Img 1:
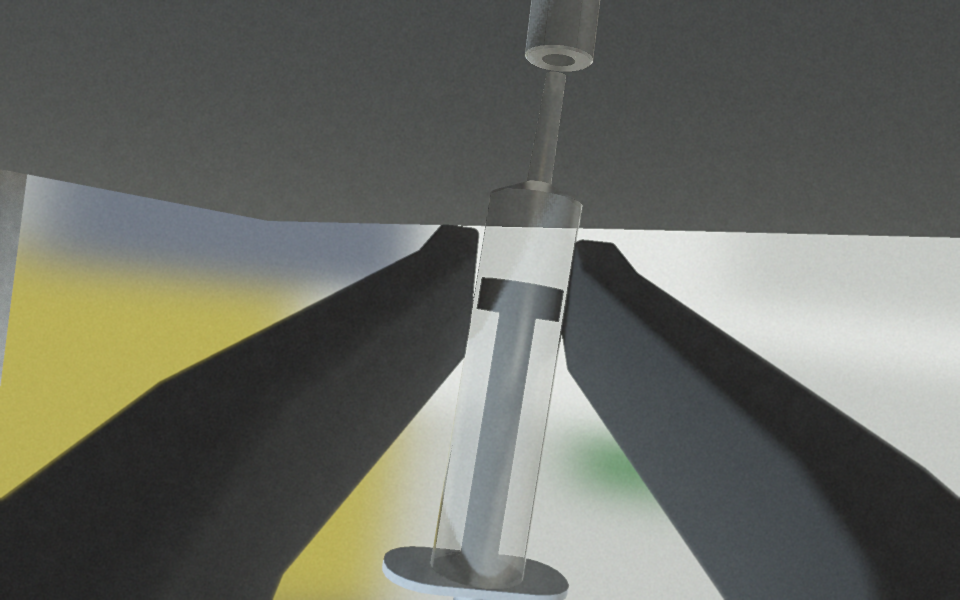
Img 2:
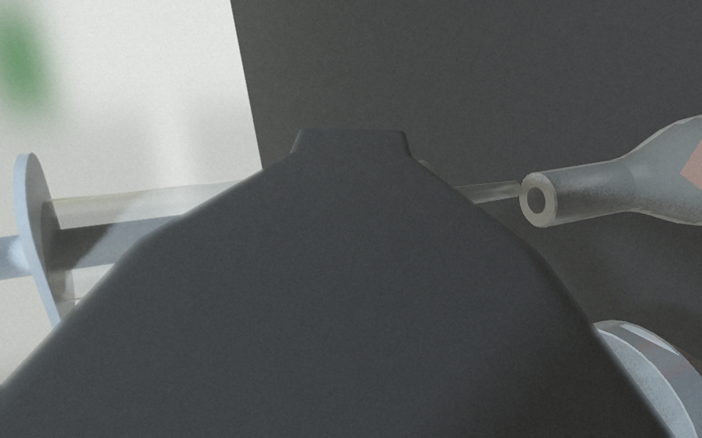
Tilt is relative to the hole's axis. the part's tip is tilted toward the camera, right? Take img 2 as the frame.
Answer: no

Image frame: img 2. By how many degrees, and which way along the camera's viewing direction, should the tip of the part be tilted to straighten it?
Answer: 2.0° toward the camera

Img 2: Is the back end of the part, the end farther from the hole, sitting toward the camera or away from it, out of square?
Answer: Toward the camera

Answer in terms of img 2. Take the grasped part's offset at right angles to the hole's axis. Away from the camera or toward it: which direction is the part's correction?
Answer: Toward the camera.

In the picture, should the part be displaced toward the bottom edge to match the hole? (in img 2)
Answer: Yes

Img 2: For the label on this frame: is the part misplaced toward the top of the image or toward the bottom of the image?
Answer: Top

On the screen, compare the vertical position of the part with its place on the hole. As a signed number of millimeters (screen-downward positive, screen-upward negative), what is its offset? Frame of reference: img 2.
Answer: -3.4 mm
